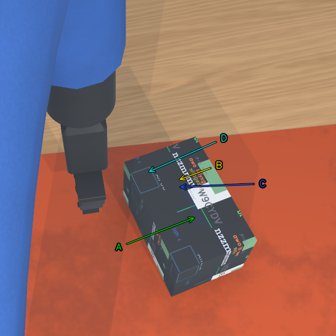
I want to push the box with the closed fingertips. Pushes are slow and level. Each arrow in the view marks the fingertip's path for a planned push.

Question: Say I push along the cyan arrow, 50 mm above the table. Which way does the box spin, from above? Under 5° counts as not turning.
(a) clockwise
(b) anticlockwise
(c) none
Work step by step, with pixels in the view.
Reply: The push goes from [216, 141] to [149, 171].
In the view, it goes mostly left.
The center of mass is at [183, 215]. Projected to the push's height, it's at [185, 206].
The push's line passes above the center of mass.
Pushing left, above the center of mass, turns it counterclockwise.
Answer: b
